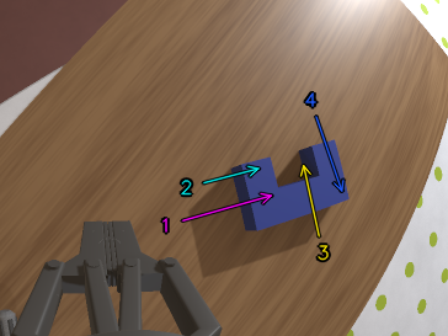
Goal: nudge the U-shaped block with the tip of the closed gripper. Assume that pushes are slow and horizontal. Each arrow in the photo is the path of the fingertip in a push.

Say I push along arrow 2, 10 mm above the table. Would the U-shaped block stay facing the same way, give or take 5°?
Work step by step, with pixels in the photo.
The push goes from (203, 183) to (258, 168).
In the photo, it goes mostly right.
The center of mass is at (294, 188).
The push's line passes above the center of mass.
Pushing right, above the center of mass, turns it clockwise.
Answer: No.
